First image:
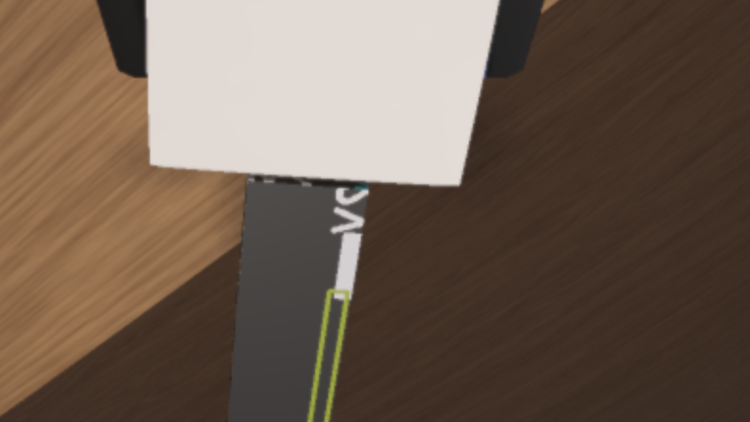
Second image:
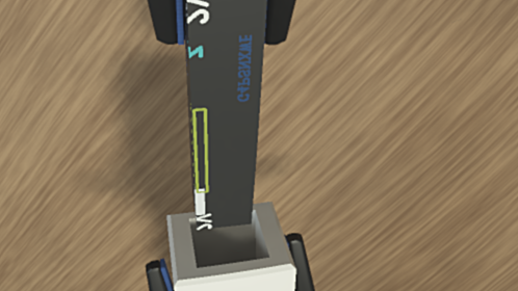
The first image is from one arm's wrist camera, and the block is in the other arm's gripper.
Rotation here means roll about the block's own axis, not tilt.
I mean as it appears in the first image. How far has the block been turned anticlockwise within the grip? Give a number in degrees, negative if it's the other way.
-8

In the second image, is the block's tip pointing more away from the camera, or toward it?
away

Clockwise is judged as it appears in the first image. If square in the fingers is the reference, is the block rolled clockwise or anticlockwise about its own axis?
clockwise

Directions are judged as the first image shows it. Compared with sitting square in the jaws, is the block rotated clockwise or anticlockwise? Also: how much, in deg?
8 deg clockwise

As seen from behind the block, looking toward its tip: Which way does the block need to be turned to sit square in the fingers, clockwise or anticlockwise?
clockwise
